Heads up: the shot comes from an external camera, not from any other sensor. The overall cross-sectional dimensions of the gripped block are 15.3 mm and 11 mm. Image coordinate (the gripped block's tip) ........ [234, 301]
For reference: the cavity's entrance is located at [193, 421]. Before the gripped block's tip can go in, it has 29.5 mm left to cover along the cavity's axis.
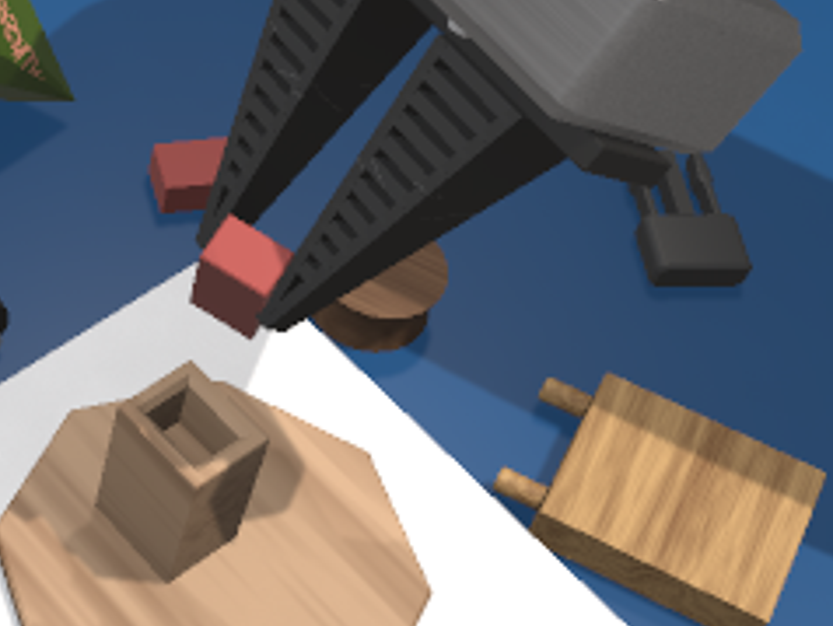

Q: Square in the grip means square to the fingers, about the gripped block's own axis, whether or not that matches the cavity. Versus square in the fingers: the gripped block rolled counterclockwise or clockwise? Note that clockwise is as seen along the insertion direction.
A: Counterclockwise
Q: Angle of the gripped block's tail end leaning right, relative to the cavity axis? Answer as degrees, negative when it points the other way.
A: 0
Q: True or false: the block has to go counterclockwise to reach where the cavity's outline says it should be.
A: False.
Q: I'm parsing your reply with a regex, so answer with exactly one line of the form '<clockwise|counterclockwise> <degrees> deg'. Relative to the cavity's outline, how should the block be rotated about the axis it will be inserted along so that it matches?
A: clockwise 18 deg
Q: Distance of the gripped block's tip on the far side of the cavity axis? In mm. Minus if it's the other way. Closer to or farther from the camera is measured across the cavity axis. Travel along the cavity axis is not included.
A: +12.4
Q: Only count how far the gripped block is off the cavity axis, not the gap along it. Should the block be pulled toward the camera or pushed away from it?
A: pulled
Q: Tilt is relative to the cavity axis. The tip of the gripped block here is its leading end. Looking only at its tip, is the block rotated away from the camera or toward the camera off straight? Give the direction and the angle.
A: Away from the camera, 18°
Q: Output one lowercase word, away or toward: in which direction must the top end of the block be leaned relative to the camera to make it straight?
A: away
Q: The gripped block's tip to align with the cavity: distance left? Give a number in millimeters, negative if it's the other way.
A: +1.2
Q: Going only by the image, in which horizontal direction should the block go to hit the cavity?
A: Leftward
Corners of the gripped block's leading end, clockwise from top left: [218, 265], [276, 300], [250, 338], [192, 302]
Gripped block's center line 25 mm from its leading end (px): [245, 261]
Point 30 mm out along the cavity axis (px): [216, 344]
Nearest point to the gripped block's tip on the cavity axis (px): [215, 345]
